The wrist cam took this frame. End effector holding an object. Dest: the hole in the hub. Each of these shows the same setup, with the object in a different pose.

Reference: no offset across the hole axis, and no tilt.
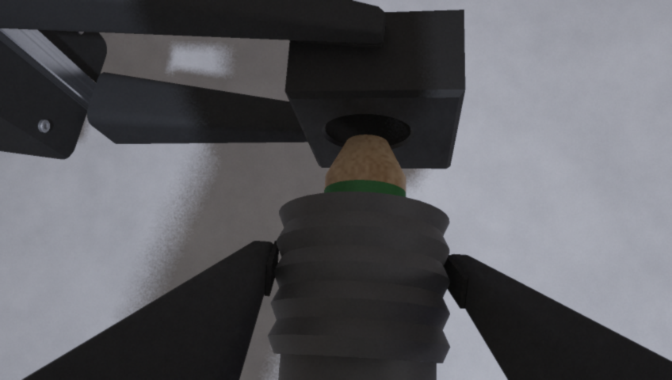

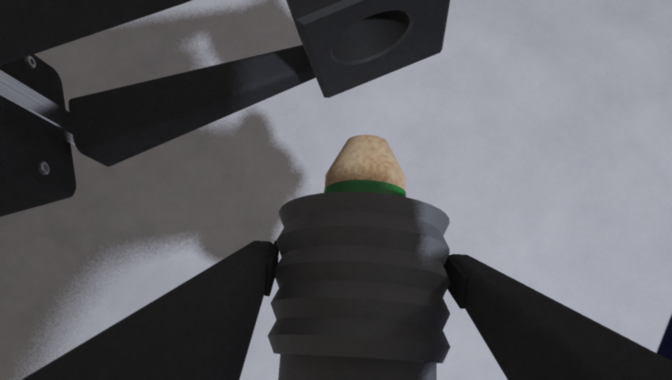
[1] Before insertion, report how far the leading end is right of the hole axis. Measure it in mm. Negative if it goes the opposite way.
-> -14.3
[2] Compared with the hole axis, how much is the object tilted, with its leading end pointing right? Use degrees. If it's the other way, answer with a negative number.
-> +23
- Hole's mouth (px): (372, 39)
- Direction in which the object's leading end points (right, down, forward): [0.06, -0.95, 0.30]
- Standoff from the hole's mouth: 31.7 mm

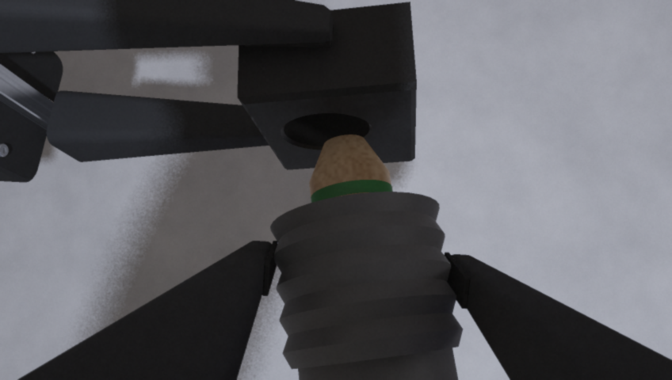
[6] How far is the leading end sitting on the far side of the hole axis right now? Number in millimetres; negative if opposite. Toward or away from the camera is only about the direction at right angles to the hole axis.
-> +0.3
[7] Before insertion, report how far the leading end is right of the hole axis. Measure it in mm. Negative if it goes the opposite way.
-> +5.3
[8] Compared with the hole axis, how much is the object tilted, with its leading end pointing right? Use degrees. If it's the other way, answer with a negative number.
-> -6
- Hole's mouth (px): (326, 133)
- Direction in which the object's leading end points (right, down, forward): [-0.13, -0.95, 0.29]
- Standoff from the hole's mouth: 3.4 mm

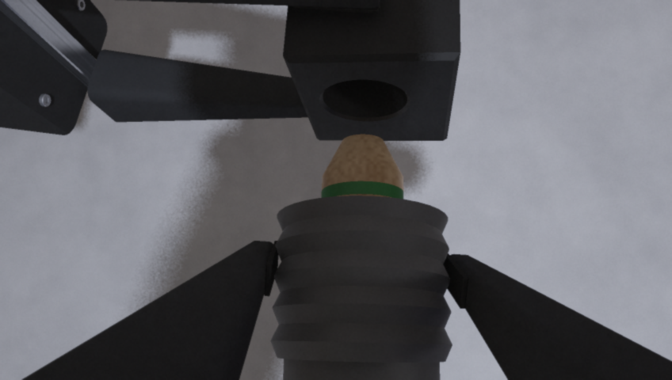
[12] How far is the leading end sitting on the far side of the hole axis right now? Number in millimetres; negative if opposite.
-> 0.0
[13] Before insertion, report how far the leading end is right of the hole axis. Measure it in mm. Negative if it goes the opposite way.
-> 0.0
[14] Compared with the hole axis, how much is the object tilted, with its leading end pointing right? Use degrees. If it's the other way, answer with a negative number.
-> -2
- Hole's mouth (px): (364, 102)
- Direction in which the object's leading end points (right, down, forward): [0.02, -0.96, 0.27]
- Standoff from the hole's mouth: 13.7 mm

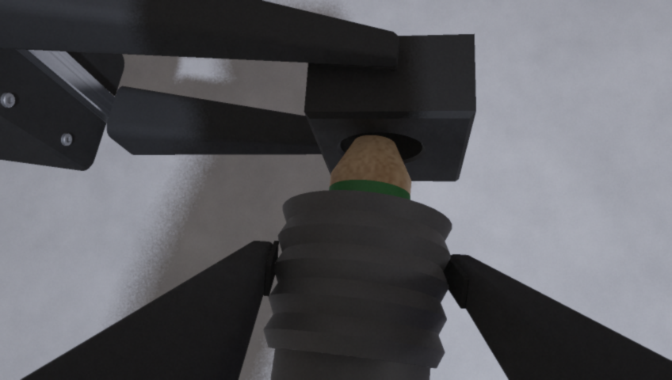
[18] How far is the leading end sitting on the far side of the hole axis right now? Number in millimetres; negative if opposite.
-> -8.8
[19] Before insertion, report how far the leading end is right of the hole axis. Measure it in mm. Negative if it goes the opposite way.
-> -2.1
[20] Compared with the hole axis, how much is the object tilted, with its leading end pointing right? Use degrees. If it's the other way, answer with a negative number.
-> +4
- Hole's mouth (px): (380, 150)
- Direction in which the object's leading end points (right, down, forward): [0.12, -0.95, 0.30]
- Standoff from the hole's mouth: 1.5 mm

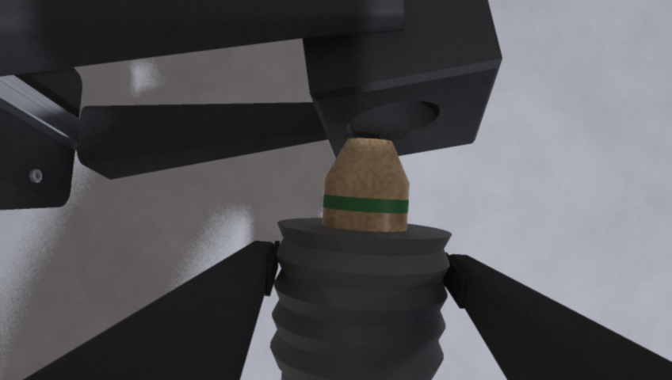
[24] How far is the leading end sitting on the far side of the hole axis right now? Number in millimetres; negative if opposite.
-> -2.5
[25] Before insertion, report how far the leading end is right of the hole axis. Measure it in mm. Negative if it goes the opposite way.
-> -8.1
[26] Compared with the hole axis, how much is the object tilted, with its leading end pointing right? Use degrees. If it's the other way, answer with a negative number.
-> +13
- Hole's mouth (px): (395, 122)
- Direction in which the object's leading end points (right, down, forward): [0.06, -1.00, -0.02]
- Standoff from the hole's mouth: 4.9 mm

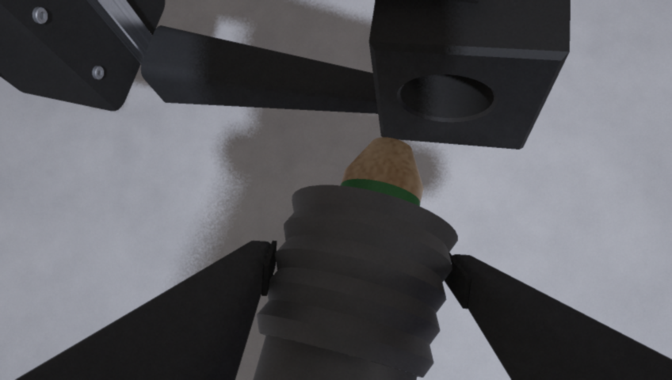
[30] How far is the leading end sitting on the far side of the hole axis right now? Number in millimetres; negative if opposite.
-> +12.9
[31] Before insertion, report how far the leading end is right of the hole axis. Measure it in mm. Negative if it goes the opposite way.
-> -14.4
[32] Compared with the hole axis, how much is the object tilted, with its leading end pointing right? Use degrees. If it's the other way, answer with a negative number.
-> +6
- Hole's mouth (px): (445, 100)
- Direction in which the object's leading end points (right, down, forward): [0.25, -0.92, 0.30]
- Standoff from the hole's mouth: 10.8 mm

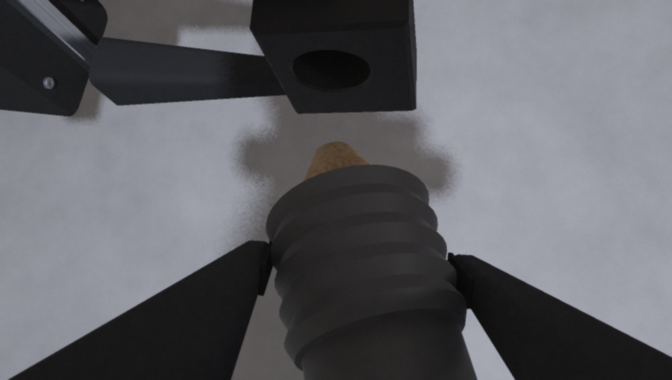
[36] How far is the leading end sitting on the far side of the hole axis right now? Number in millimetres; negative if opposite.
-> -0.1
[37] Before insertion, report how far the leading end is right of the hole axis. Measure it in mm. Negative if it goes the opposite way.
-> +2.2
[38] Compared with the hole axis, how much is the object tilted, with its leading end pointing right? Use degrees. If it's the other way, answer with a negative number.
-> -14
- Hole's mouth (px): (331, 72)
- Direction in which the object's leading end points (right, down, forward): [-0.20, -0.83, 0.52]
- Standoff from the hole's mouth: 29.8 mm
